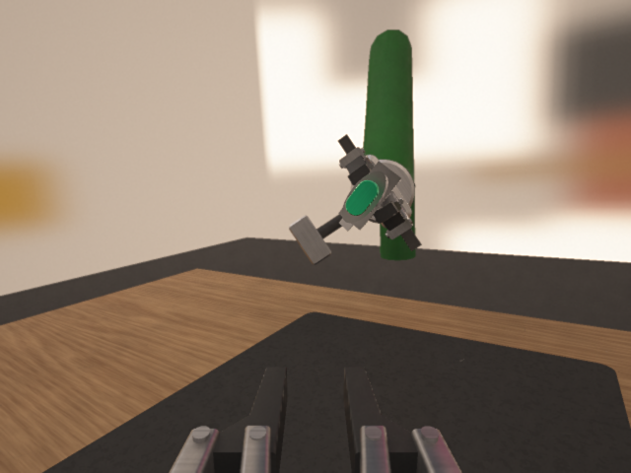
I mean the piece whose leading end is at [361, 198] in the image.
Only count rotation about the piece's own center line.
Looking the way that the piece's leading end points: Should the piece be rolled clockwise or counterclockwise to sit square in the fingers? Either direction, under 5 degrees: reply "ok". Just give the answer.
counterclockwise
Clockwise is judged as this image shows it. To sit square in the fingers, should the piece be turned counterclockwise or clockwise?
clockwise
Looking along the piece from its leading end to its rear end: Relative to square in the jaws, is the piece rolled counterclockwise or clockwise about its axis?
counterclockwise
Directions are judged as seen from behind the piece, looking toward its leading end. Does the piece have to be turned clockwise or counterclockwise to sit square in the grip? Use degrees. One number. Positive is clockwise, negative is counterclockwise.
-18
